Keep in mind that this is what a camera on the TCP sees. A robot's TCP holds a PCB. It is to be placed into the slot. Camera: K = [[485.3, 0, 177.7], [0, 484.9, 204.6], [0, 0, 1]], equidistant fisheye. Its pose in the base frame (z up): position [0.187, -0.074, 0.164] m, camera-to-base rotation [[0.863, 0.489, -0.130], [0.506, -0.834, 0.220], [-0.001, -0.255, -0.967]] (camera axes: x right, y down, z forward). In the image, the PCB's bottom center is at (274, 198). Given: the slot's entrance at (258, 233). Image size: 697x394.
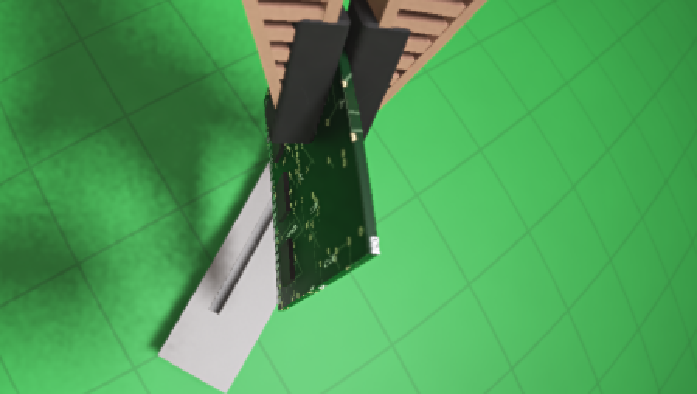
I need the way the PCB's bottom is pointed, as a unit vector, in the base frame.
[0.04, -0.07, -1.00]
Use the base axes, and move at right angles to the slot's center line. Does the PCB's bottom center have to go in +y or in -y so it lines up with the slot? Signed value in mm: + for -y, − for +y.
0.2
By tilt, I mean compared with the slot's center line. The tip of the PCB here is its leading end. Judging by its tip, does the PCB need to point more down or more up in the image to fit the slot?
up
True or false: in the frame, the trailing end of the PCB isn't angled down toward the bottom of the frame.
True
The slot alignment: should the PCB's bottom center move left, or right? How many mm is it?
right, 1.7 mm
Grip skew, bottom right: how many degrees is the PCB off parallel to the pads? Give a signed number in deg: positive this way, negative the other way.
0
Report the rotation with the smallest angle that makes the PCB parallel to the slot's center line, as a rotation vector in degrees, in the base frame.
[4, 2, 0]
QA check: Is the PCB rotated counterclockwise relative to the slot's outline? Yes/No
Yes
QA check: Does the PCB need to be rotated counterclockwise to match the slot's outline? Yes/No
No
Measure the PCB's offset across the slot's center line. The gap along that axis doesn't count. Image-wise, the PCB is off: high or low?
High
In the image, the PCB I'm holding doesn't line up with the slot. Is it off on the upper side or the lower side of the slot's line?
upper
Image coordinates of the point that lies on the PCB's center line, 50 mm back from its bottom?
(335, 83)
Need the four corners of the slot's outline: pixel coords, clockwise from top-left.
(292, 159), (301, 164), (218, 314), (209, 308)
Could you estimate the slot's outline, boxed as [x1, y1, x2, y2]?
[209, 159, 301, 314]
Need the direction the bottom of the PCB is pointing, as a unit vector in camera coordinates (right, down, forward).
[0.00, 0.33, 0.94]
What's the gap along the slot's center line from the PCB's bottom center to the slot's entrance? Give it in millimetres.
Hard to tell when looking along the axis: probably 33 to 49 mm. A side view would help.
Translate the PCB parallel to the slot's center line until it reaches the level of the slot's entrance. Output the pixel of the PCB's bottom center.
(252, 229)
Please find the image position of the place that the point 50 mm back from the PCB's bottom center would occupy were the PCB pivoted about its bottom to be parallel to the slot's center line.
(338, 106)
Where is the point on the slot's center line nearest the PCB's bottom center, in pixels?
(281, 203)
